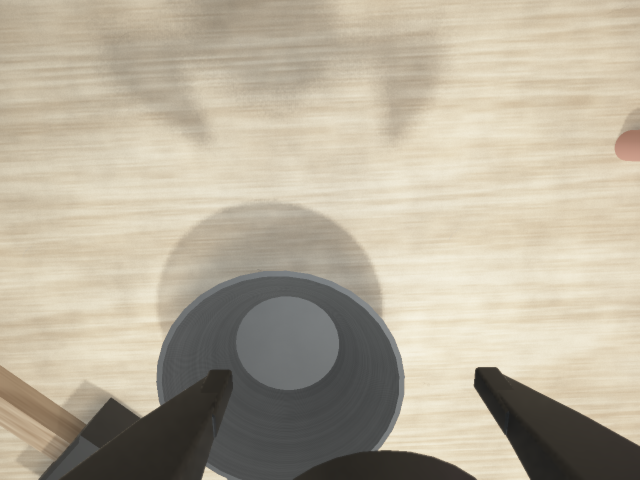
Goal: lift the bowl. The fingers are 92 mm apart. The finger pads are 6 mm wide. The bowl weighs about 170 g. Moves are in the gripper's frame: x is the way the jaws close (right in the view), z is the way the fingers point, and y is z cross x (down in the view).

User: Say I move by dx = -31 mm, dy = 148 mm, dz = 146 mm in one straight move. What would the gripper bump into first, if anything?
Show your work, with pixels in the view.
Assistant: Path of the gripper's tip: (353, 378) to (298, 435)
Height above the table: 150 mm to 3 mm
After 128 mm, a finger hits the bowl at (392, 426).
Answer: The bowl
